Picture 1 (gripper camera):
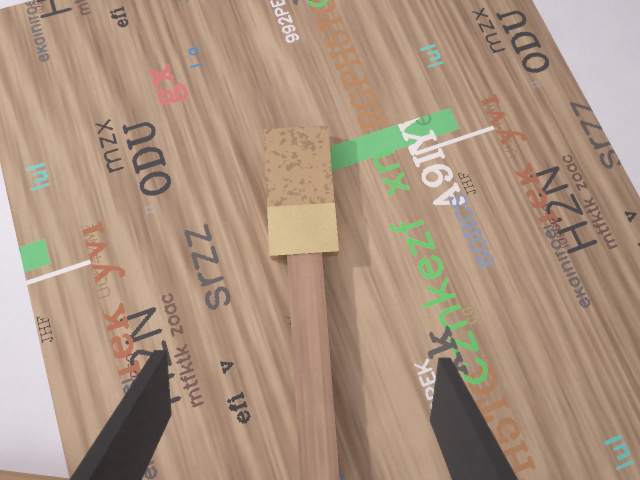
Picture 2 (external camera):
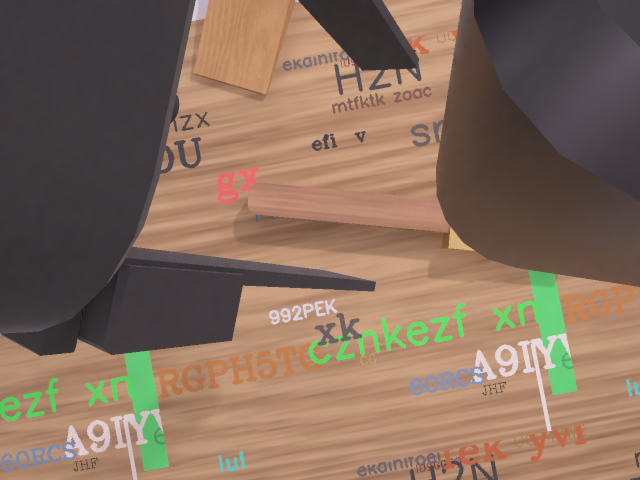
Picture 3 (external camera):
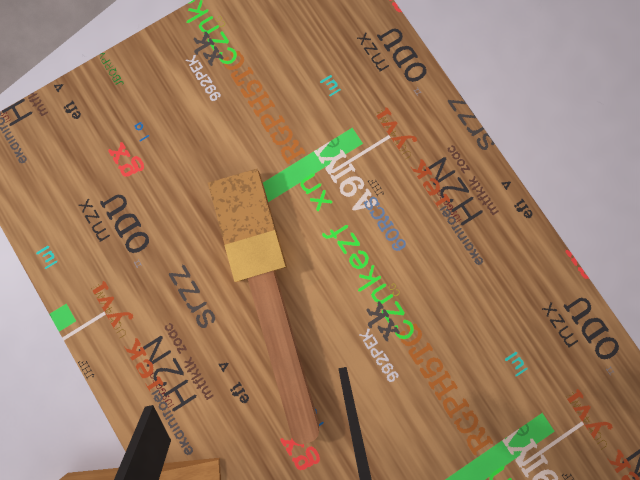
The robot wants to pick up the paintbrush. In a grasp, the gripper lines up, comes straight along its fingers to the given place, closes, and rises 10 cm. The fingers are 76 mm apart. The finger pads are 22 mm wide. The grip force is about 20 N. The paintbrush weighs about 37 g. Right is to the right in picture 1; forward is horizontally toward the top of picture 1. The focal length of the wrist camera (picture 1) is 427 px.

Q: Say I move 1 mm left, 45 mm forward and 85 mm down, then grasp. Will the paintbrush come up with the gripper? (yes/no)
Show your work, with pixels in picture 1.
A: Open fingertips: [227, 270] and [377, 275]
Their height above the table: 13 mm
Way in: clear.
The fingers overlap it by 5 mm from their tips.
Width at the pads: 18 mm
Once gripped, the pads press on it about 5° from head-on.
Weight: about 37 g
Center of mass: [305, 268]
The pads can hold that.
Answer: yes
